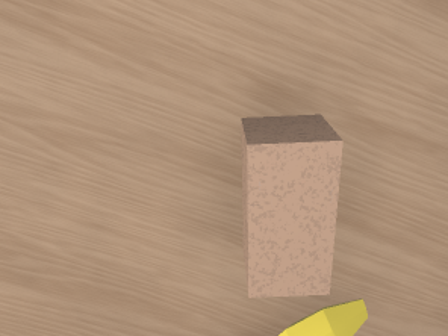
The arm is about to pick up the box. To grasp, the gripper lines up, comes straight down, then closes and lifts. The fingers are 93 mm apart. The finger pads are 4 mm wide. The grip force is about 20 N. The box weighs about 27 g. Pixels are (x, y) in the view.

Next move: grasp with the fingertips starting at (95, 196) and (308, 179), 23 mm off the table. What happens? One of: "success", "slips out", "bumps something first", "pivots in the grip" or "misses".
bumps something first
